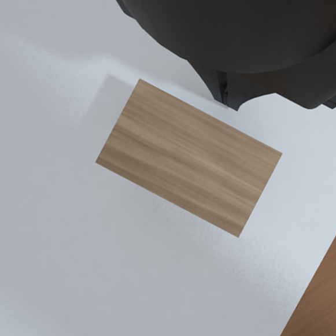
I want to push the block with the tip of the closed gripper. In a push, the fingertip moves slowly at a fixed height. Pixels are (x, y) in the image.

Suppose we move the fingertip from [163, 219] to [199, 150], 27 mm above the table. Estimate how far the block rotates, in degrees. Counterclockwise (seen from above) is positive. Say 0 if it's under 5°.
0
